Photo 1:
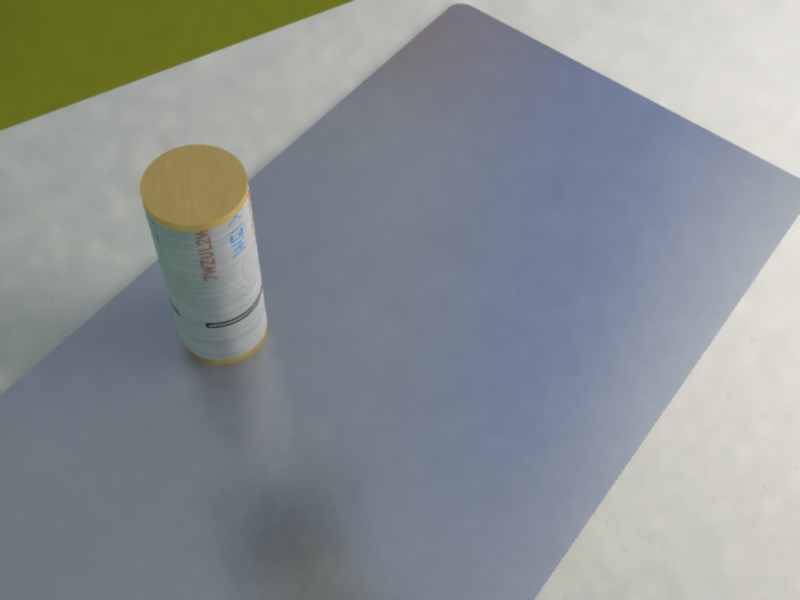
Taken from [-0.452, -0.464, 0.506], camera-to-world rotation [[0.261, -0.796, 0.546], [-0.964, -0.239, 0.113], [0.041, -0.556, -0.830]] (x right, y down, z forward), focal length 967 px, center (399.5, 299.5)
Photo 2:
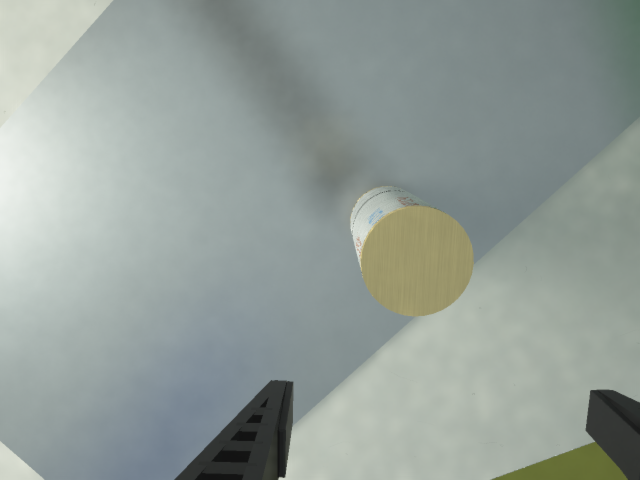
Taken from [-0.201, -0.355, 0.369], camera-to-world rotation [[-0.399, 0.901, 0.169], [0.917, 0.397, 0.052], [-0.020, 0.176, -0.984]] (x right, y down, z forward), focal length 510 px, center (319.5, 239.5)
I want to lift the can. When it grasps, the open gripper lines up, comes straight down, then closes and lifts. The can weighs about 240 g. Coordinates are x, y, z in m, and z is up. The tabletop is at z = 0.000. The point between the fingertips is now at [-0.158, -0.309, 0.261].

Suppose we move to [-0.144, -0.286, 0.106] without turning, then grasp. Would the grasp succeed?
No.

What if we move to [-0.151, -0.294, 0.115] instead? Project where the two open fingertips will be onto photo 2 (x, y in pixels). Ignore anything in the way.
[334, 286] and [465, 289]

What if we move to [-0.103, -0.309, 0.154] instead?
[262, 389] and [410, 393]

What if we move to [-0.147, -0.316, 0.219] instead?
[268, 356] and [482, 362]
